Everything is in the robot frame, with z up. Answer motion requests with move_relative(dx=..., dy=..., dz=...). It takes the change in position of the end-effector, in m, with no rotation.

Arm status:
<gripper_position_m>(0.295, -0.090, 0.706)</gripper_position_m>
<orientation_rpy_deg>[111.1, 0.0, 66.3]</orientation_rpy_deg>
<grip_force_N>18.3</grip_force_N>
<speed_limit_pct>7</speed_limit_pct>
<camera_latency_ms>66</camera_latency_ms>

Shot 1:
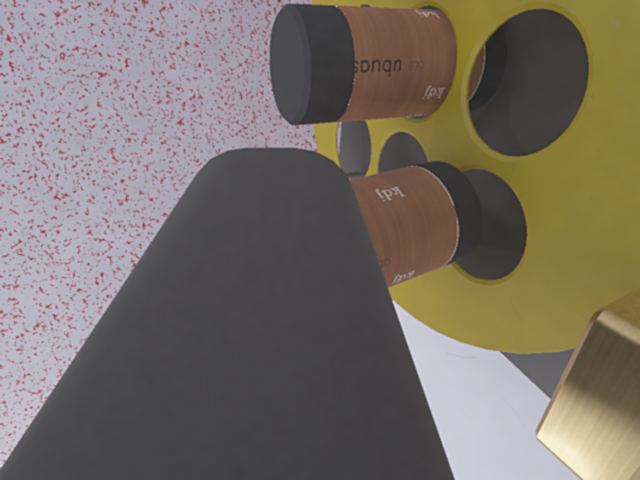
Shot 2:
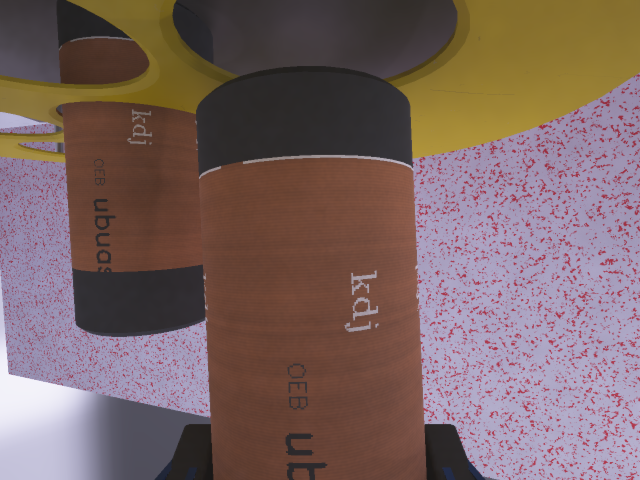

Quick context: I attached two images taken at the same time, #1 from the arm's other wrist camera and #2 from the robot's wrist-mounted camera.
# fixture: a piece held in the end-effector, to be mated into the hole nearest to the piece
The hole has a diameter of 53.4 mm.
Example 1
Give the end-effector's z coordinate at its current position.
0.706 m
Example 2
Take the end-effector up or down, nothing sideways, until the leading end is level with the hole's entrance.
move_relative(dx=0.000, dy=0.000, dz=-0.008)
